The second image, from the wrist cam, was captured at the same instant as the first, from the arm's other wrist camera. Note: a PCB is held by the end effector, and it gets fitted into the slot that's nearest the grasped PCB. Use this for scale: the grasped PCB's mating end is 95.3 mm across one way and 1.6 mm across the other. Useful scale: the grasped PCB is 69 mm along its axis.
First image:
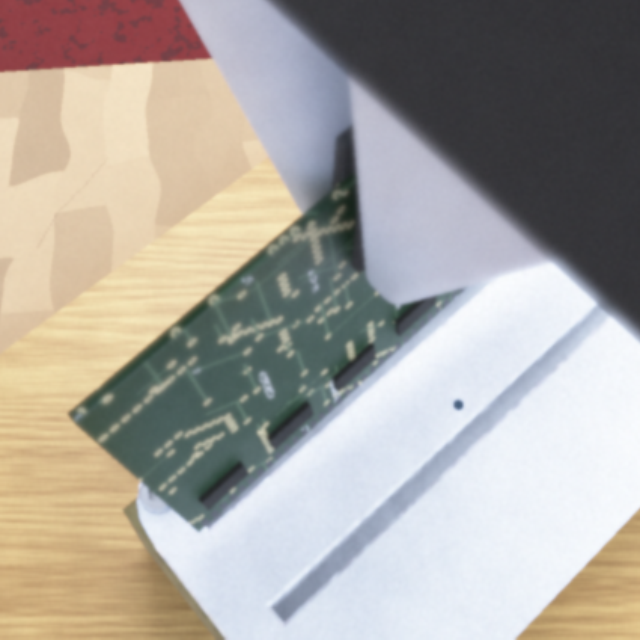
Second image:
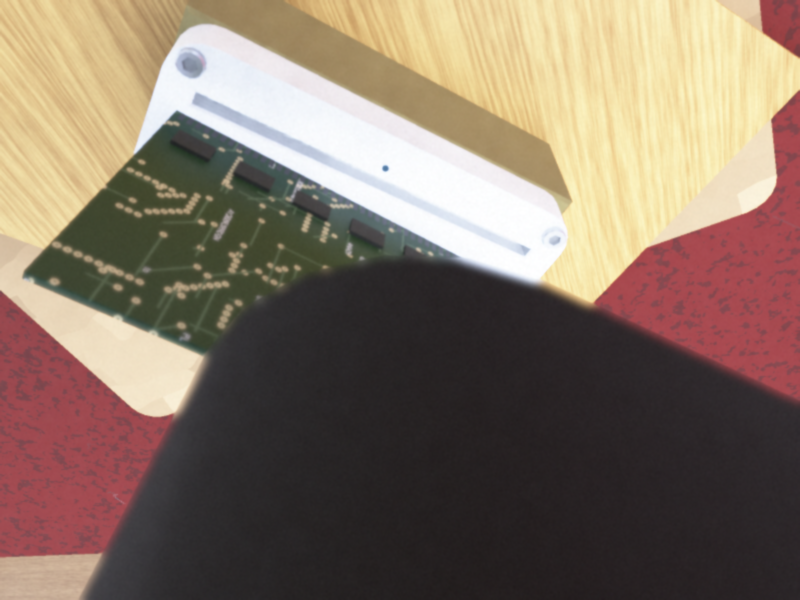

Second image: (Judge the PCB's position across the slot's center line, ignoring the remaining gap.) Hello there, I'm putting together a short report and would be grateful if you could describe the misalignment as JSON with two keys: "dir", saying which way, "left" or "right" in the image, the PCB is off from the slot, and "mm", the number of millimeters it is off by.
{"dir": "left", "mm": 3.7}
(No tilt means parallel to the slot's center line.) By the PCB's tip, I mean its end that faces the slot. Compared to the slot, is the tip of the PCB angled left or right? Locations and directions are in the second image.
Right.
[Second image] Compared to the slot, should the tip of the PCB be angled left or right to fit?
Left.
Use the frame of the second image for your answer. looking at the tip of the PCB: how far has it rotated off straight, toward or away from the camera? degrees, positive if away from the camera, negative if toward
+6°
